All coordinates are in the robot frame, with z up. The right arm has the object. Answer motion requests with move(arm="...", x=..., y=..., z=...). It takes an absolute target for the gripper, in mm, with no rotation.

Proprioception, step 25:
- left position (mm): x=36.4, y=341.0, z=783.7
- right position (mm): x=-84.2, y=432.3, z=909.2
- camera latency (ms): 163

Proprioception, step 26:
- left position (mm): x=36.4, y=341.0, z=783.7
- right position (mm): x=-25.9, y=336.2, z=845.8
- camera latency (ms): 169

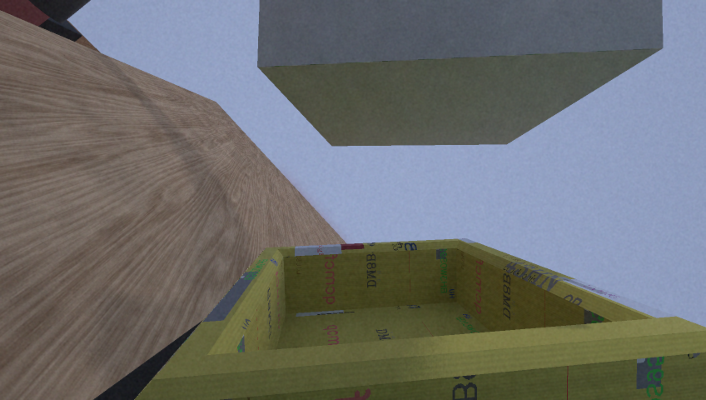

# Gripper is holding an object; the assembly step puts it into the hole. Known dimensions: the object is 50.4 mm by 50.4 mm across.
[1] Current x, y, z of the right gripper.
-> x=-25.9, y=336.2, z=845.8
